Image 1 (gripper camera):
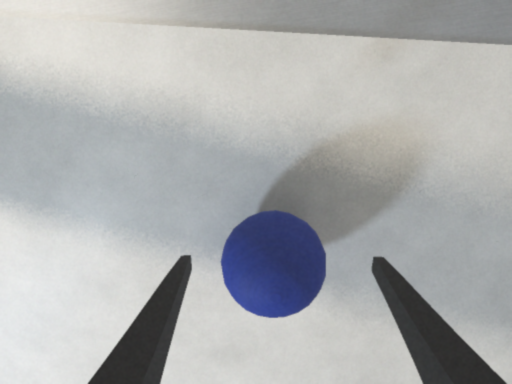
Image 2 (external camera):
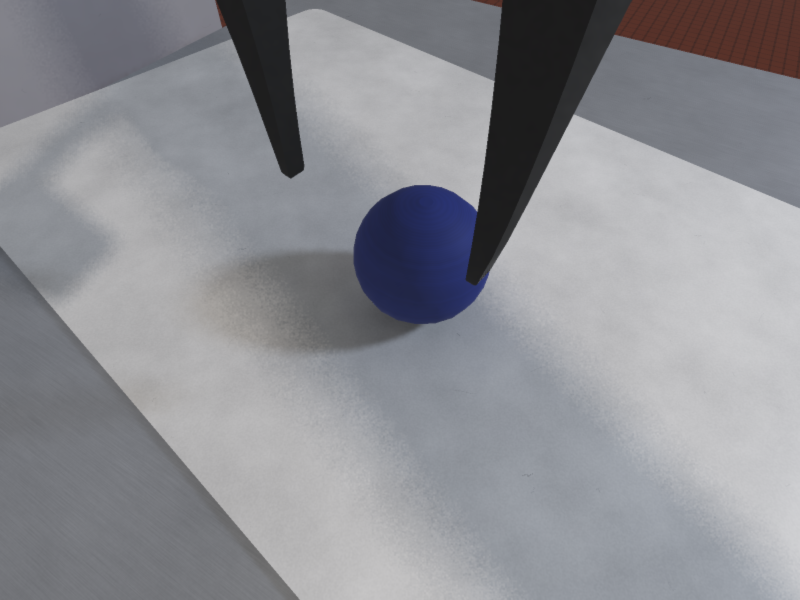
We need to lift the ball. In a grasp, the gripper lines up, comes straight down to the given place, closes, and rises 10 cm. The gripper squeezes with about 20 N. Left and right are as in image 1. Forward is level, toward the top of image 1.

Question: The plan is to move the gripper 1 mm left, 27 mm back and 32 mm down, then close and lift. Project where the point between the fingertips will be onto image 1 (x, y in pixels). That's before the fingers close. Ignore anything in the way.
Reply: [274, 268]

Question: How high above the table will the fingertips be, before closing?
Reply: 35 mm

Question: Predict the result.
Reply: It's held firmly, and lifts cleanly.

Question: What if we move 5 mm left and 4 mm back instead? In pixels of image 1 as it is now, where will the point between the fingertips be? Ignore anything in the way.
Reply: [268, 270]

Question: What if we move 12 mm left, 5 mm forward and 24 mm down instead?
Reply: [254, 223]
